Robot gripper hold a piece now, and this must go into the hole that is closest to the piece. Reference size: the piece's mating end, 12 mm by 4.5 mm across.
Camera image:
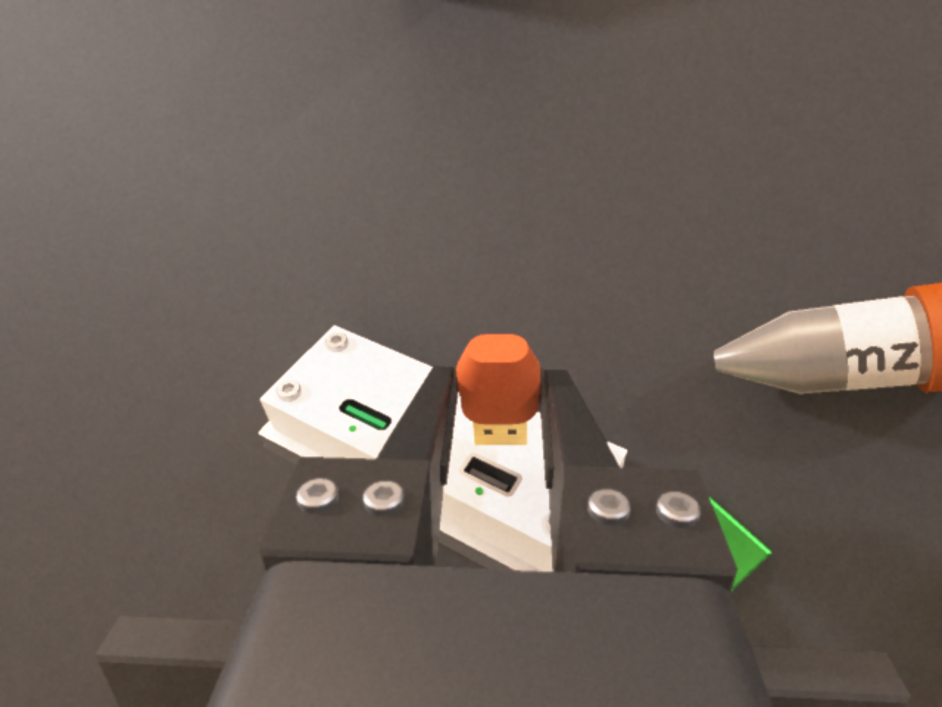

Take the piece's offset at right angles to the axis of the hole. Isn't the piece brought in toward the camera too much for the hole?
No
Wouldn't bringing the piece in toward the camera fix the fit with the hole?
Yes
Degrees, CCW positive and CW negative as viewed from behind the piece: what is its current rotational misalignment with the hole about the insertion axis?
28°
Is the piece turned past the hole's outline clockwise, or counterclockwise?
counterclockwise
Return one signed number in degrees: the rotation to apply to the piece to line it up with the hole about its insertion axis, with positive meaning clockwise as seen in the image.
28
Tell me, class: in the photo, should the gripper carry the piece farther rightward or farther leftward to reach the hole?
It should carry it farther leftward.
